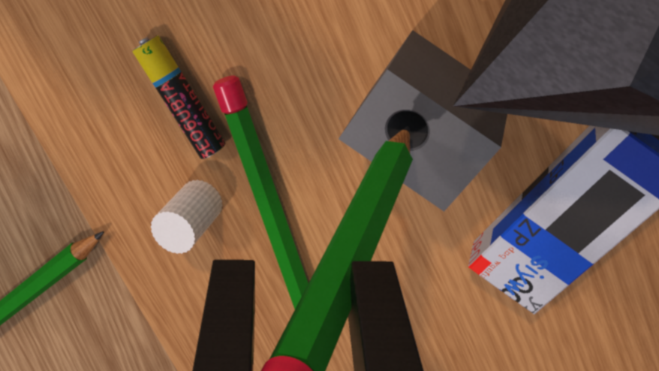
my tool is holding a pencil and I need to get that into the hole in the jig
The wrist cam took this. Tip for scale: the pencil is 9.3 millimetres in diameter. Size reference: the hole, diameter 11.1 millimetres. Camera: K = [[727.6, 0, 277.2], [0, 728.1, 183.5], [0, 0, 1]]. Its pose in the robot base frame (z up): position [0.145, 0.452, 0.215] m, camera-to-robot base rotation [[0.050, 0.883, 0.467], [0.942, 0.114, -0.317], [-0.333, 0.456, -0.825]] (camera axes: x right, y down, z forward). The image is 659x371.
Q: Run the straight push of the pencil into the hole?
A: Not yet. Shift the pencil 0.8 mm away from the camera. Then slide it straight in.

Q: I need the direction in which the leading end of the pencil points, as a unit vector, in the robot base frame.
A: [0.00, 0.00, -1.00]

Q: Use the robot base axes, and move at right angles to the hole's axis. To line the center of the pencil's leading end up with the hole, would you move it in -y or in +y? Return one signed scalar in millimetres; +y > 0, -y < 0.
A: -0.1

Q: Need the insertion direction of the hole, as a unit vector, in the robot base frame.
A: [0.00, 0.00, -1.00]

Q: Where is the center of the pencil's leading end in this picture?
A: [407, 128]

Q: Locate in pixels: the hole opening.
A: [407, 130]

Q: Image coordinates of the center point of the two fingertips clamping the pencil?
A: [302, 285]

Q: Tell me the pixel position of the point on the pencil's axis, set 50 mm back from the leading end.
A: [363, 221]

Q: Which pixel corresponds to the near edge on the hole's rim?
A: [415, 113]

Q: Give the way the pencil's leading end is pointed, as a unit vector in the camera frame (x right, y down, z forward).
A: [0.33, -0.46, 0.83]

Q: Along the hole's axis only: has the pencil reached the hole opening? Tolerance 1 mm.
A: yes

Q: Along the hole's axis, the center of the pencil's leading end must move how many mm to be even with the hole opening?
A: 0.2 mm

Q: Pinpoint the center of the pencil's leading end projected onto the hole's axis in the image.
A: [407, 130]

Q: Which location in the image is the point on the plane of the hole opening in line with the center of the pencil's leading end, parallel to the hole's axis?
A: [407, 127]
